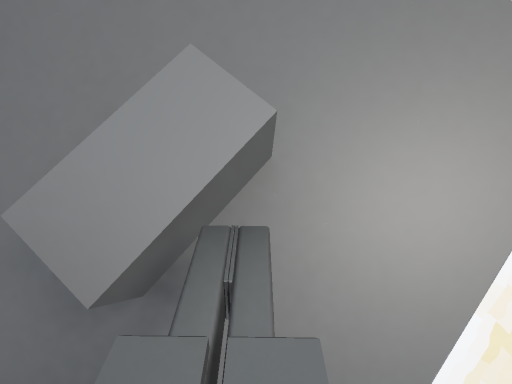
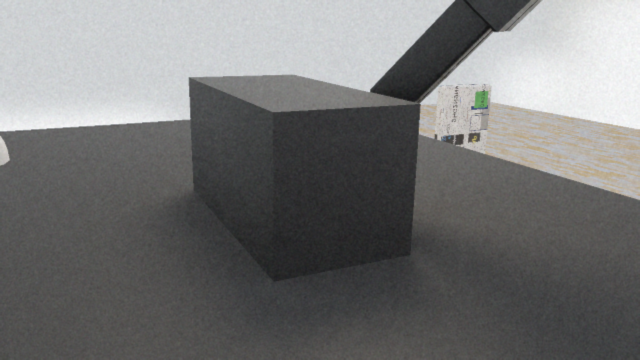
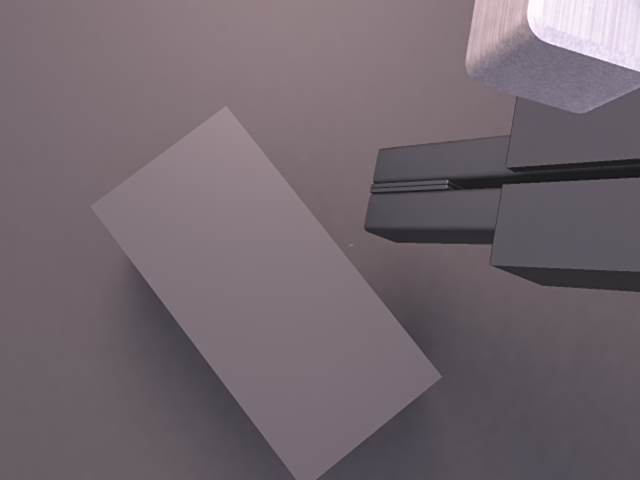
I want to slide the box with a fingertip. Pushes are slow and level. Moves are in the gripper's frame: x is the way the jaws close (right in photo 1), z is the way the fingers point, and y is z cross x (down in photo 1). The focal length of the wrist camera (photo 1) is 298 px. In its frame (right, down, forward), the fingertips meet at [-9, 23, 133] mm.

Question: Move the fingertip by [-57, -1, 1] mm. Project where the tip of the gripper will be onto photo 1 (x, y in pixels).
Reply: [109, 239]

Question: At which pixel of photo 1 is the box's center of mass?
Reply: [164, 180]

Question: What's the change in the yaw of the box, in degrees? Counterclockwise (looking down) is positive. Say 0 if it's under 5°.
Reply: -25

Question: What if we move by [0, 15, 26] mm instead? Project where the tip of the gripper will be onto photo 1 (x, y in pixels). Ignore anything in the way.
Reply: [239, 236]

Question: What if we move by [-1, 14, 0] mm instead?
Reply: [234, 267]

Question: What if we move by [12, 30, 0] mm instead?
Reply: [261, 291]

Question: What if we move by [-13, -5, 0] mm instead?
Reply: [206, 232]
